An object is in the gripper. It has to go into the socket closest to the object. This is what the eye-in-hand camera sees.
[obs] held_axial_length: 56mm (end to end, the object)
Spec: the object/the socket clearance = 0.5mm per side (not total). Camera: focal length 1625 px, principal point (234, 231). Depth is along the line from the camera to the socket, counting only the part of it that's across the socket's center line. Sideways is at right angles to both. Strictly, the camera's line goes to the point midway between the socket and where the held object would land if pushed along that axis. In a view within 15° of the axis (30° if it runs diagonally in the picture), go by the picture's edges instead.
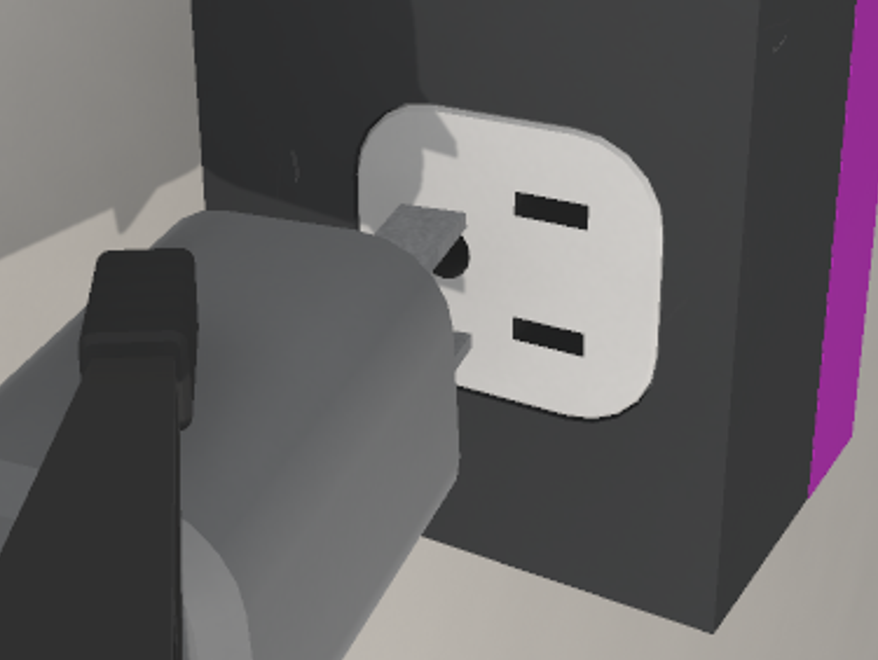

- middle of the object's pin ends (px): (387, 266)
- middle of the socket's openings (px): (498, 263)
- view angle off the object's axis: 38 deg
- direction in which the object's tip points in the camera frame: [0.47, -0.46, 0.76]
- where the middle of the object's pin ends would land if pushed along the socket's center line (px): (416, 245)
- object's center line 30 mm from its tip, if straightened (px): (193, 403)

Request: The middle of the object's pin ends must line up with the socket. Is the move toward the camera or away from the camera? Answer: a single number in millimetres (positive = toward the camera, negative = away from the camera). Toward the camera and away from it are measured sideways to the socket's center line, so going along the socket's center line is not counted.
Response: 6.5

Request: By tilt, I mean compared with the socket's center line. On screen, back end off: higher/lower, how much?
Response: Lower, 9°

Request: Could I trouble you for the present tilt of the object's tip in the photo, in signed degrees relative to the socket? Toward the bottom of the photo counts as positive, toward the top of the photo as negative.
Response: -9°

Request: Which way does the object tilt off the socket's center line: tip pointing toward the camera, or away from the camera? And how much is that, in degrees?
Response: away, 2 deg

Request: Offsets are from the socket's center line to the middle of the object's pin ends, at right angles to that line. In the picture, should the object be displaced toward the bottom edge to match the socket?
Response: Yes

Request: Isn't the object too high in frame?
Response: Yes
